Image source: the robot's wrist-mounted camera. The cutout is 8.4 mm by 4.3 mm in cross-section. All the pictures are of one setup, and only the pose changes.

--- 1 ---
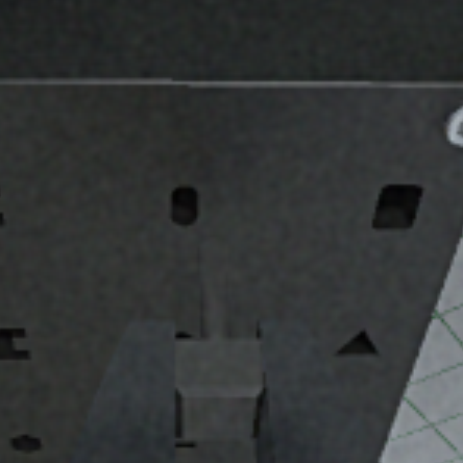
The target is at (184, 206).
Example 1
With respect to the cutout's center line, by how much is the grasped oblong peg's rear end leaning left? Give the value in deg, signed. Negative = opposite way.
0
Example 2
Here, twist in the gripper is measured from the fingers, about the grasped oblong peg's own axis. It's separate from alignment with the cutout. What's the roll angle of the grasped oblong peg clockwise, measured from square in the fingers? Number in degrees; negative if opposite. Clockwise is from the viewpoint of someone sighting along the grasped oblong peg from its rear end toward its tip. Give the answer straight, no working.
0
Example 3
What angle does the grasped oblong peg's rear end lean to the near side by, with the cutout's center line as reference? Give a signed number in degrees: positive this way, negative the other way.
1
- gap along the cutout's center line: 8.0 mm

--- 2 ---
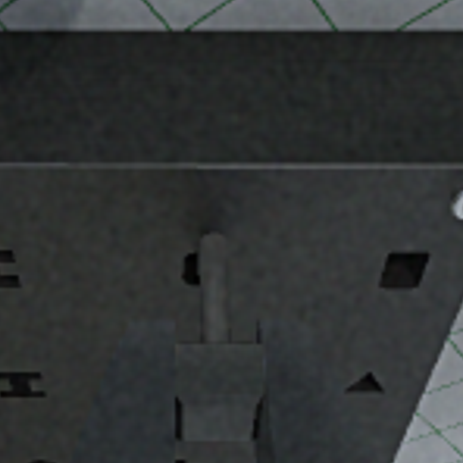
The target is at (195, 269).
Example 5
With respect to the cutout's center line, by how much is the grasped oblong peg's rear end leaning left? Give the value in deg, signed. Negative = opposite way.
0
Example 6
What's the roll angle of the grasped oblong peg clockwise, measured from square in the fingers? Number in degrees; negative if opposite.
0
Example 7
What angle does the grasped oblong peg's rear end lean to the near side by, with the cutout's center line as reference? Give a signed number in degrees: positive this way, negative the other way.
0
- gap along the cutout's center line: 2.2 mm

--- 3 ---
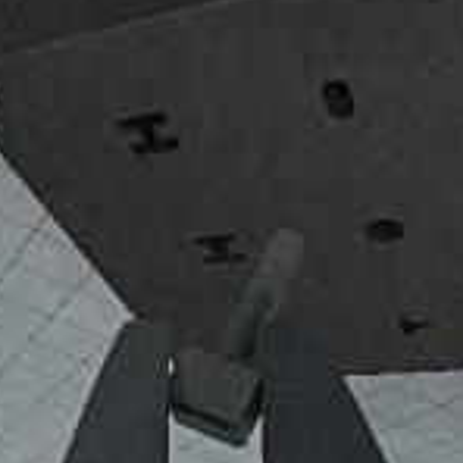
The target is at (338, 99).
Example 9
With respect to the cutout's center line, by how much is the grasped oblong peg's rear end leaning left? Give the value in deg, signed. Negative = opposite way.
17
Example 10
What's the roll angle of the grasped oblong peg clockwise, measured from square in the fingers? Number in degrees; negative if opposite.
-11
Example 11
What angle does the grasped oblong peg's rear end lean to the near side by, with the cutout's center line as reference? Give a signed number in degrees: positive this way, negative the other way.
-11
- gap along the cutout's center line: 26.7 mm

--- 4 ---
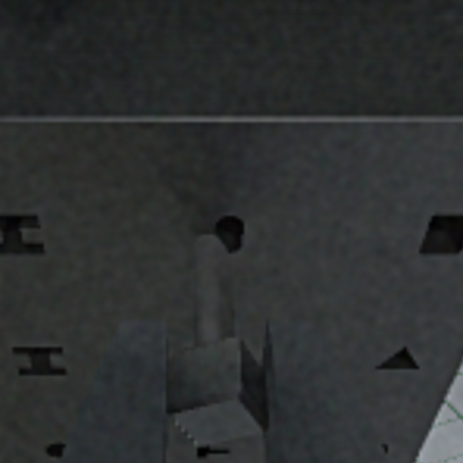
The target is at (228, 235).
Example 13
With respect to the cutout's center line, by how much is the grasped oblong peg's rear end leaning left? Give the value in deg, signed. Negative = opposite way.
0
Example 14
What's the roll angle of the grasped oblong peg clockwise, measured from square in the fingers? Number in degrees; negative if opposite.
-25
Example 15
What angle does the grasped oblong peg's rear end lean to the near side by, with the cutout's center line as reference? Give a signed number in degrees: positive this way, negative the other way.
0
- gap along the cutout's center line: 2.5 mm

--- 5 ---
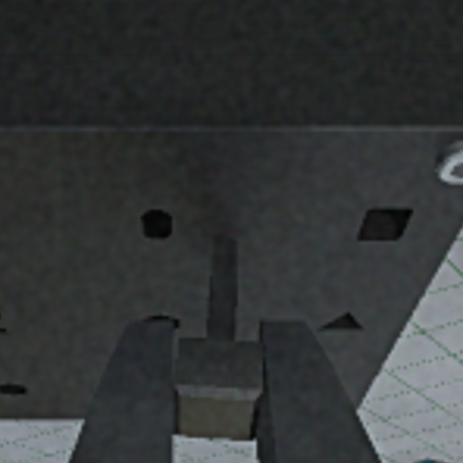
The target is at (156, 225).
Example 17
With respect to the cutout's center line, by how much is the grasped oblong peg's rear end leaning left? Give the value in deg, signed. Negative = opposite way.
4
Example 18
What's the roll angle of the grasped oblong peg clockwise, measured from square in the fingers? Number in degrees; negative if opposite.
1
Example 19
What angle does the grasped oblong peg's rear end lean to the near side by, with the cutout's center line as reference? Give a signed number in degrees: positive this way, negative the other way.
16
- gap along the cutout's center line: 1.3 mm

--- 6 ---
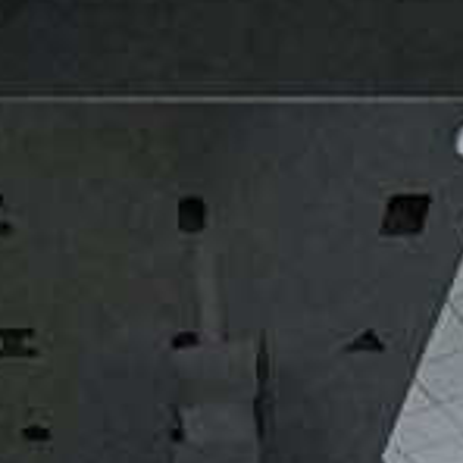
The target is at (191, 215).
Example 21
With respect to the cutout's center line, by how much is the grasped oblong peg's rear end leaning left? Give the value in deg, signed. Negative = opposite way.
-2
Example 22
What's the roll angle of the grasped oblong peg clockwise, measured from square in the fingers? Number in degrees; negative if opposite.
-8
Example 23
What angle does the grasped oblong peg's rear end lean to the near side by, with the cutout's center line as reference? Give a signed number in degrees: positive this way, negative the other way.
-1
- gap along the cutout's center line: 6.7 mm

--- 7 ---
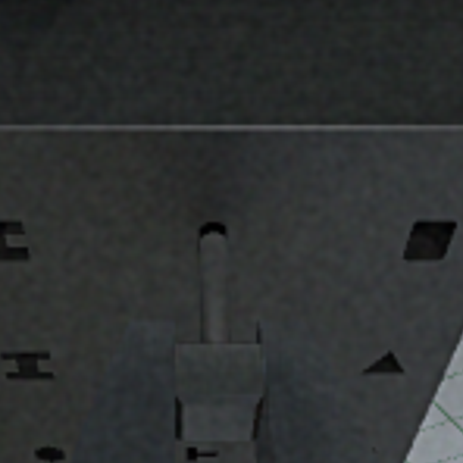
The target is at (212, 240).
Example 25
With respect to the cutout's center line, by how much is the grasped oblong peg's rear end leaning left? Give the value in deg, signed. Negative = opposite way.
0
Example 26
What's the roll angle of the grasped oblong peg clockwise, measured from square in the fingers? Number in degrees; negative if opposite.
0
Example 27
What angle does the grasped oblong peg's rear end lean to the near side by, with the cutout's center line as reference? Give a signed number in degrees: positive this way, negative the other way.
0
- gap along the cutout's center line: 2.2 mm

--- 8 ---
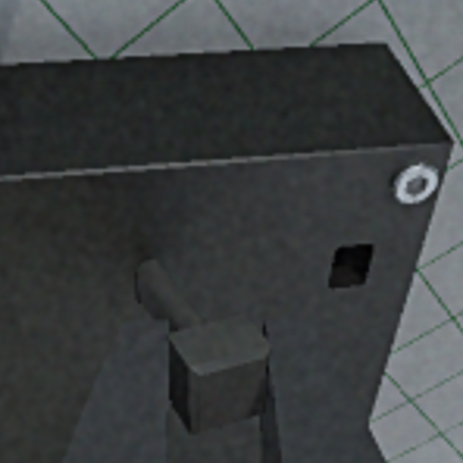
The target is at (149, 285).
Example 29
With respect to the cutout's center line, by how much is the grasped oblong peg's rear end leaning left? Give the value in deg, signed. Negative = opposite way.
-14
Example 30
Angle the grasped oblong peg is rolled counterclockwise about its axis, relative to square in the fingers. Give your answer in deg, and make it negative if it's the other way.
2
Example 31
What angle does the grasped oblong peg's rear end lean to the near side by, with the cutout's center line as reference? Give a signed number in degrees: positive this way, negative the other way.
9
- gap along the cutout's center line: 1.1 mm
